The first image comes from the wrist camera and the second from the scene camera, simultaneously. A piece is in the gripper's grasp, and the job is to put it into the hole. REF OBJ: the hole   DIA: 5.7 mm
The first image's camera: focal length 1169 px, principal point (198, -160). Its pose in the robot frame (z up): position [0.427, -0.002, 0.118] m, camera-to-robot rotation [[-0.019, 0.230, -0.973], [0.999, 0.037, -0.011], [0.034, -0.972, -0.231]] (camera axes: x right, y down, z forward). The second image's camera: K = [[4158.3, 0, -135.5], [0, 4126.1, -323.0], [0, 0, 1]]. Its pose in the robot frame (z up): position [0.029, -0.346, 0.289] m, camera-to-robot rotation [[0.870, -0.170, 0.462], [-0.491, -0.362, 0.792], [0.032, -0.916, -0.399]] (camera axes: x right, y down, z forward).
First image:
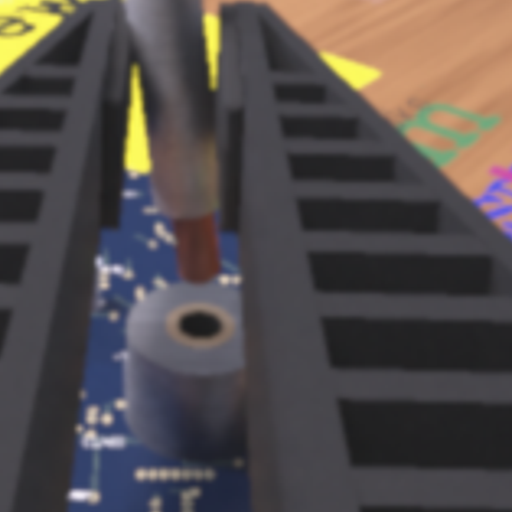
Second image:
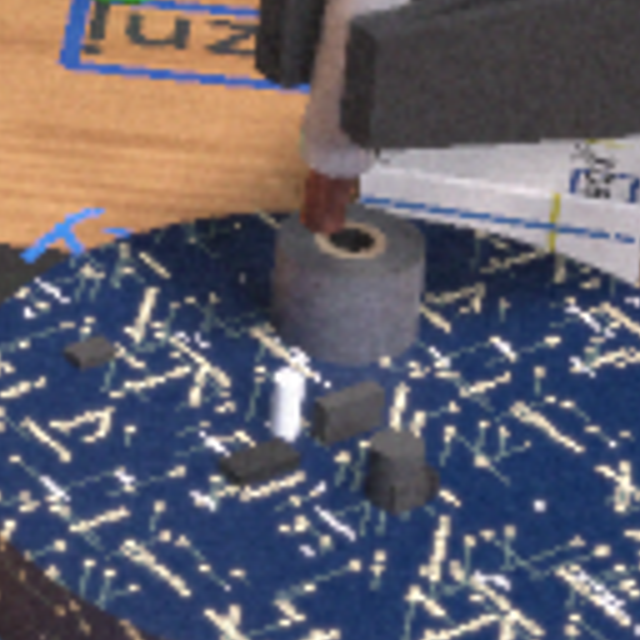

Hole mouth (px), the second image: (351, 240)
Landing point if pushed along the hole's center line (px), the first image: (199, 300)
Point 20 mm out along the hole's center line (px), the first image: (206, 177)
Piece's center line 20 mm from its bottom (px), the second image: (348, 93)
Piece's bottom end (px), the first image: (200, 276)
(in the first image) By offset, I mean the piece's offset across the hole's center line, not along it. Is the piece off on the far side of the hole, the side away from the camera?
Yes
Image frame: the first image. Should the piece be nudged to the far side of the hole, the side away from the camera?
No
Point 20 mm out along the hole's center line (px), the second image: (364, 96)
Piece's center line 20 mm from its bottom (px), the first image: (181, 131)
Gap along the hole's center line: 3.5 mm
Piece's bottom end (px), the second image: (320, 225)
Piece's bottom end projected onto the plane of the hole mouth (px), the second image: (318, 250)
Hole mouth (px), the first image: (200, 325)
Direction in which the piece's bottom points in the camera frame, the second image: [-0.11, 0.85, 0.51]
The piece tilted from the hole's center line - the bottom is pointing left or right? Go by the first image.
Right
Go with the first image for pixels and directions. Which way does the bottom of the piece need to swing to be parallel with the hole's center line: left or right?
Left
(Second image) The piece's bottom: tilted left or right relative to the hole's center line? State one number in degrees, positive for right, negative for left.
-5
